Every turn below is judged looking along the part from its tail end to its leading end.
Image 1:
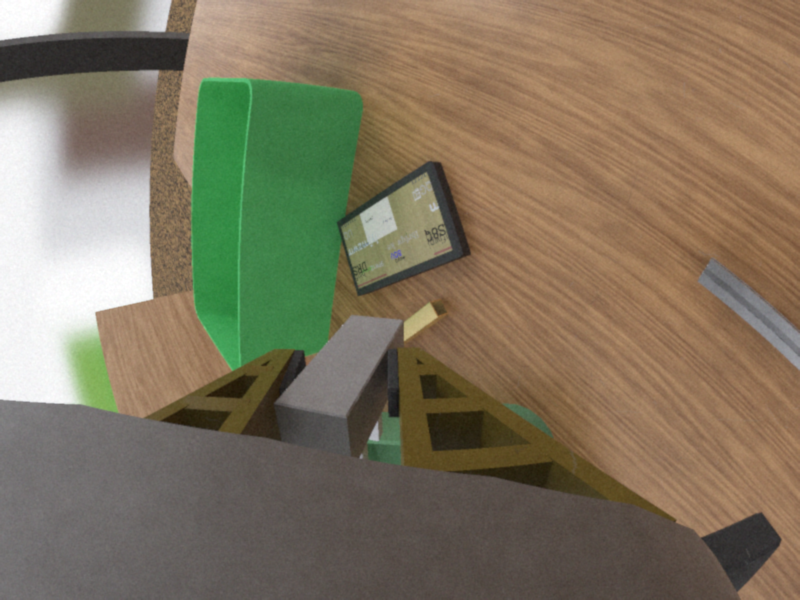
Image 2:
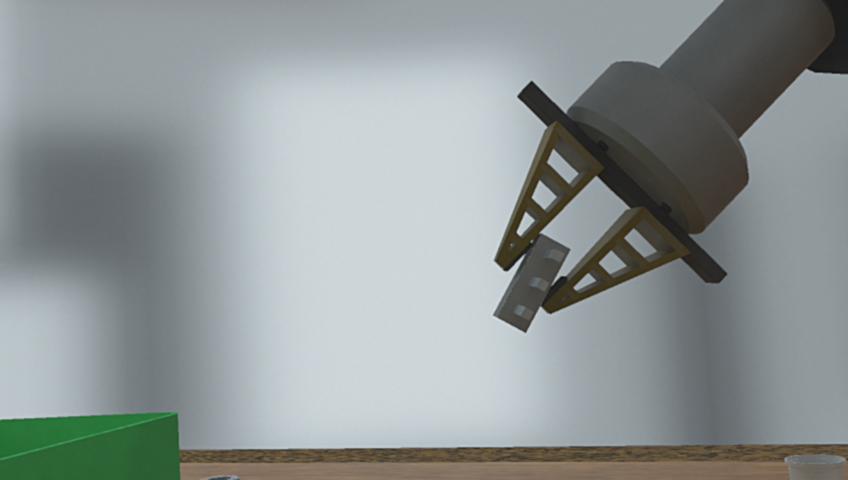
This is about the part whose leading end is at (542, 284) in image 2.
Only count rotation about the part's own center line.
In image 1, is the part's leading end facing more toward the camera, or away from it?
Away
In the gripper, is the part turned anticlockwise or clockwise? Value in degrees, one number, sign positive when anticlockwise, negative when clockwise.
-16
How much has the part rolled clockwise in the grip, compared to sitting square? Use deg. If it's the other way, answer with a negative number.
+16
